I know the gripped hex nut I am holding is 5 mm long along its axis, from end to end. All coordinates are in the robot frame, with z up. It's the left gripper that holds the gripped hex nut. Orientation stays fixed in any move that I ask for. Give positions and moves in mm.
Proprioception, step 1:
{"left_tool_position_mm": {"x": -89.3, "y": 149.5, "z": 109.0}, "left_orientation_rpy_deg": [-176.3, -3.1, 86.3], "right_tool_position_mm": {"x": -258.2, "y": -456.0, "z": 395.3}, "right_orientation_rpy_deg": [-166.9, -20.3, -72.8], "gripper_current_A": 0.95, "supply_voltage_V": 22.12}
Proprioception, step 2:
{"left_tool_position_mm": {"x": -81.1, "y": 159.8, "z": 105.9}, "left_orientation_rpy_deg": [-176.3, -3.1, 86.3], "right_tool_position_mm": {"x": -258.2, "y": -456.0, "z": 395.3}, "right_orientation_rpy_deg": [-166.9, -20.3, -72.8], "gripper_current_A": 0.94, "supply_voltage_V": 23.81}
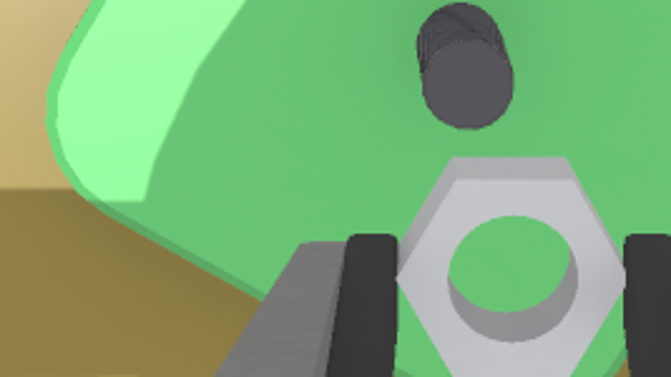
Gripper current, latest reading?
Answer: 0.94 A
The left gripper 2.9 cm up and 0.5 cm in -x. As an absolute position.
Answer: {"x": -86.1, "y": 159.8, "z": 134.9}
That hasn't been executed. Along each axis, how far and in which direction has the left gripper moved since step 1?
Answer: {"x": 8.2, "y": 10.3, "z": -3.1}
